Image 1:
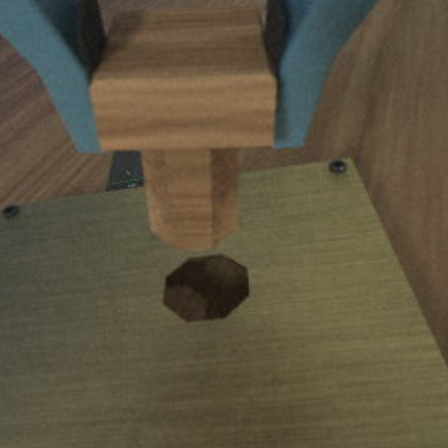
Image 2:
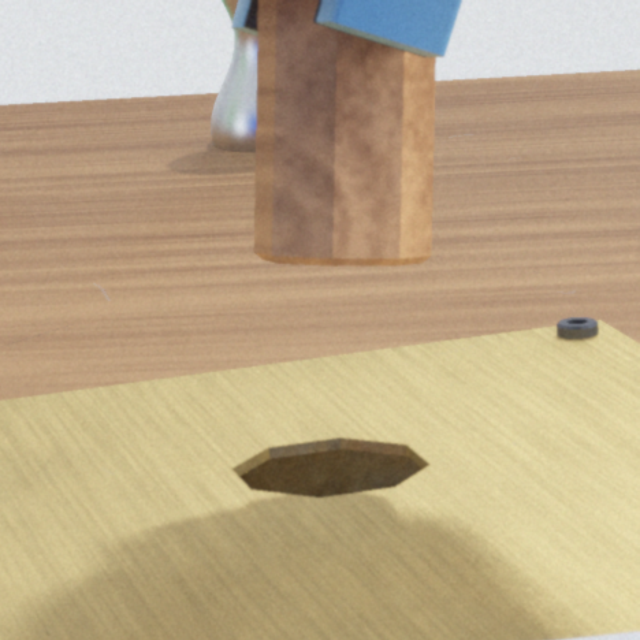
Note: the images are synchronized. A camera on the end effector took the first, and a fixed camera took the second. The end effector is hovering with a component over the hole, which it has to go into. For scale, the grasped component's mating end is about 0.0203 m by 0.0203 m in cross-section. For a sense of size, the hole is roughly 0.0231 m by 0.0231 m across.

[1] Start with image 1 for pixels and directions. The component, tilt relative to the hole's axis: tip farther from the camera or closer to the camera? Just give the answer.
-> Farther
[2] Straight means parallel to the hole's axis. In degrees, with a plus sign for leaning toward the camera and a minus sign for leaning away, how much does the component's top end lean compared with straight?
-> +8.5°
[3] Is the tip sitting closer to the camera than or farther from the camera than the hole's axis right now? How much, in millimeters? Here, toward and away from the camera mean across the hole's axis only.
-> Closer, 3.9 mm
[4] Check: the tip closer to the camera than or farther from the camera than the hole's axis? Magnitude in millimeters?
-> Closer, 3.9 mm
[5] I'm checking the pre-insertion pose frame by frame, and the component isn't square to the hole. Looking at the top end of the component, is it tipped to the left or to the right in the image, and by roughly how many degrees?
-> To the right, about 7.1°
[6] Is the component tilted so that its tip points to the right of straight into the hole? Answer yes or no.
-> no
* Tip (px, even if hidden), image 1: [194, 219]
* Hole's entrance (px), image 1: [205, 285]
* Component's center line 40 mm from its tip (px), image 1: [185, 73]
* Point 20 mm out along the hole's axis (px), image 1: [191, 228]
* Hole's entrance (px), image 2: [330, 466]
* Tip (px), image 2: [341, 261]
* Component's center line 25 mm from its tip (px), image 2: [346, 58]
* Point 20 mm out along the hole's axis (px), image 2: [320, 312]
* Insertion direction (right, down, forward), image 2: [0.09, 0.96, 0.26]
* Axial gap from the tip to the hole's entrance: 25.6 mm
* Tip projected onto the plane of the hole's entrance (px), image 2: [353, 459]
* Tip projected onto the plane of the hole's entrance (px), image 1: [212, 295]
